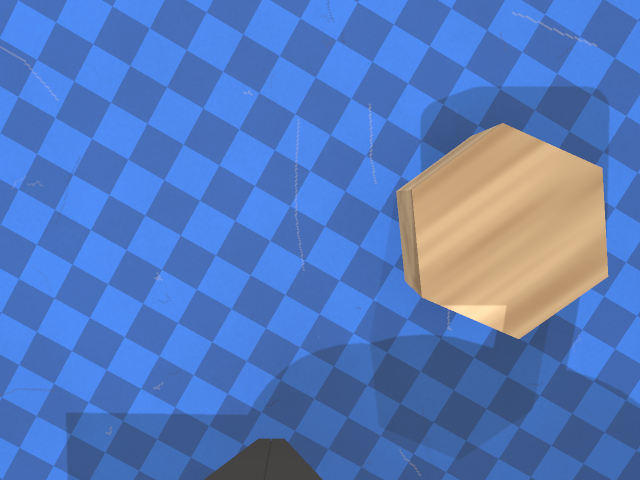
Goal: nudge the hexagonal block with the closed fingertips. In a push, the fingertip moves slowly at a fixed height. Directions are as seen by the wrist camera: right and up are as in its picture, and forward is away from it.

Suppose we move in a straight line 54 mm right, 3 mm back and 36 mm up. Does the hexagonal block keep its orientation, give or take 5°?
No

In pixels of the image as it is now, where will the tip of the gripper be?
(514, 294)

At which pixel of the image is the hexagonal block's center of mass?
(493, 230)

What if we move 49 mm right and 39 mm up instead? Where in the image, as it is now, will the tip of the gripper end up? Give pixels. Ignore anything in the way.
(485, 280)

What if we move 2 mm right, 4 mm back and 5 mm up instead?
(279, 438)

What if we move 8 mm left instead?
(235, 451)
